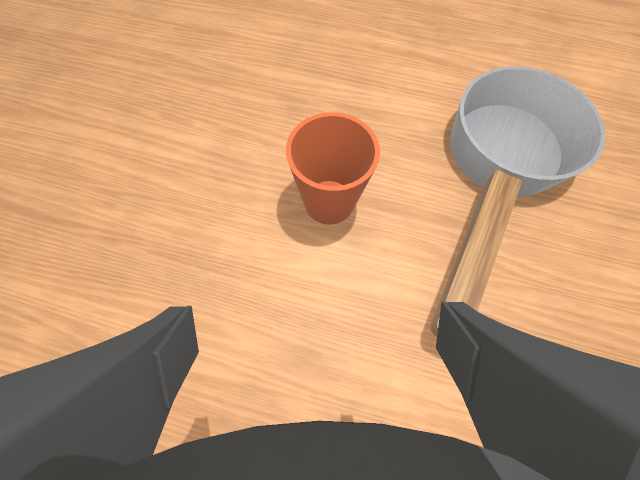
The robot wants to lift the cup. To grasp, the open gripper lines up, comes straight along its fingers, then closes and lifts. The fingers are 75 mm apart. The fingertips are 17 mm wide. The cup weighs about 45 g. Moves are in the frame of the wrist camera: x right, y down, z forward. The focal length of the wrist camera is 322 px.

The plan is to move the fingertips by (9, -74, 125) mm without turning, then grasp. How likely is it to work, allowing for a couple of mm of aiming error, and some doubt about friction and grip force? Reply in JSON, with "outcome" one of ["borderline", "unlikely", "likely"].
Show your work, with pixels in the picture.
Open fingertips: (277, 173) and (384, 172)
Their height above the table: 67 mm
Way in: clear.
The fingers overlap it by 19 mm from their tips.
Width at the pads: 61 mm
Once gripped, the pads press on it about 20° from head-on.
Weight: about 45 g
Center of mass: (330, 180)
The pads can hold that.
Answer: {"outcome": "likely"}

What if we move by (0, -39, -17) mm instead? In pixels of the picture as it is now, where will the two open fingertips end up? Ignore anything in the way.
(170, 194) and (461, 190)

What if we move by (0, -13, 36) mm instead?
(228, 275) and (407, 272)
